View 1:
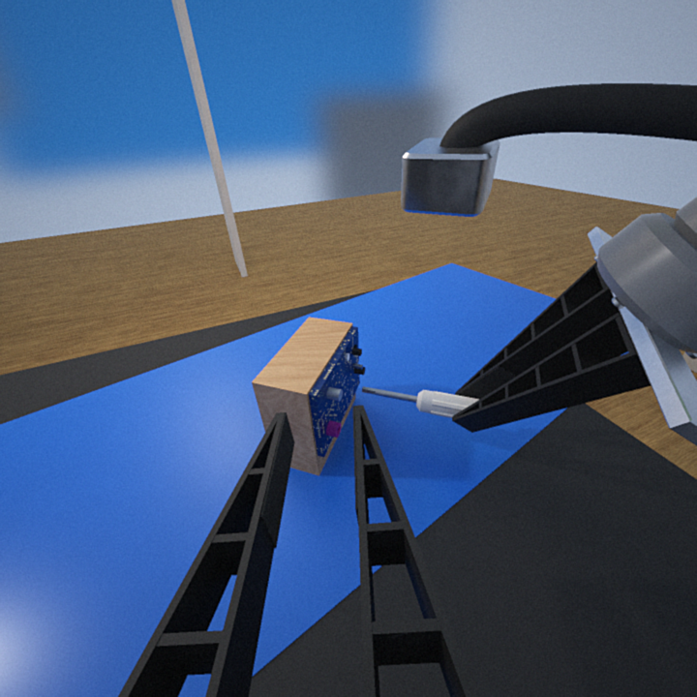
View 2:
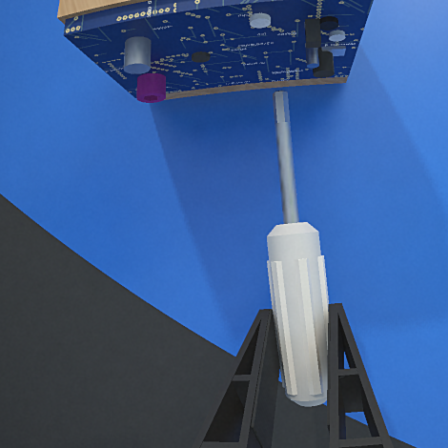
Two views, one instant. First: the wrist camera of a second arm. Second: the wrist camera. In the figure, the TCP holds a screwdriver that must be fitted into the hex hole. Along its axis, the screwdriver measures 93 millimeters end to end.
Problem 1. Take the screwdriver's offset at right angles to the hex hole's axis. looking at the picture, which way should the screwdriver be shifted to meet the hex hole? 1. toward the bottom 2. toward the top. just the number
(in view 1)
1
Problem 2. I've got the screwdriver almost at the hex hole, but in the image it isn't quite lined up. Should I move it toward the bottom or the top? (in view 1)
bottom
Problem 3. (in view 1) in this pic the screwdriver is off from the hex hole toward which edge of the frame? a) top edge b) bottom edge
a
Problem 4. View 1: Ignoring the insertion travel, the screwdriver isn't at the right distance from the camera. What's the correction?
Bring it closer to the camera.
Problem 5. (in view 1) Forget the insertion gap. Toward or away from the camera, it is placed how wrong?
Too far away from the camera
